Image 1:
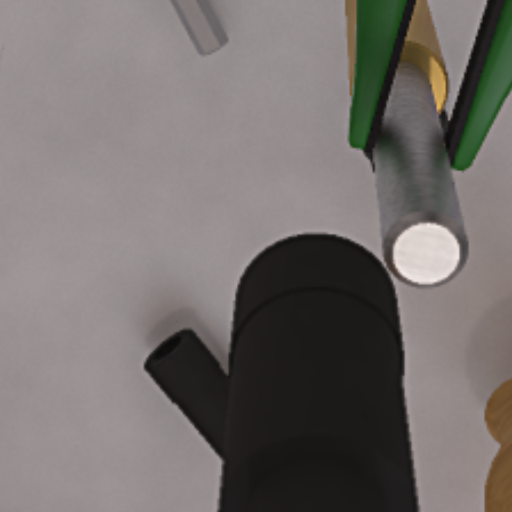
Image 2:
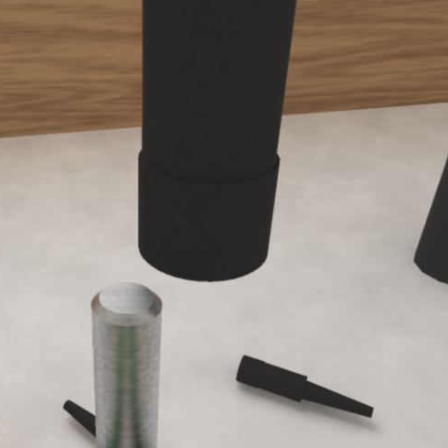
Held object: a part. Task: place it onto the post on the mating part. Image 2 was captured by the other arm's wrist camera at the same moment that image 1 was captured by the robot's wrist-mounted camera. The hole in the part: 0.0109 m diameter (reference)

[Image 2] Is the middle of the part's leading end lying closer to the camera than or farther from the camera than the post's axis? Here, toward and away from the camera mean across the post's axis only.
farther
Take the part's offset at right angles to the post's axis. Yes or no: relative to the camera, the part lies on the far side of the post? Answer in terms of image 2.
Yes
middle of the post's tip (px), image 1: (426, 253)
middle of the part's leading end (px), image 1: (315, 305)
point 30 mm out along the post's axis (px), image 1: (446, 380)
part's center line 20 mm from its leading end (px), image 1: (316, 391)
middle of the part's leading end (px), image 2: (201, 247)
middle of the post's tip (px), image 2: (126, 297)
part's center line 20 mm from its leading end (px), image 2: (210, 115)
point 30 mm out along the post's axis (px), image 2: (126, 79)
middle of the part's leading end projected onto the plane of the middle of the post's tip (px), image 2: (200, 266)
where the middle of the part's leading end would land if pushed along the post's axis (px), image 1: (315, 293)
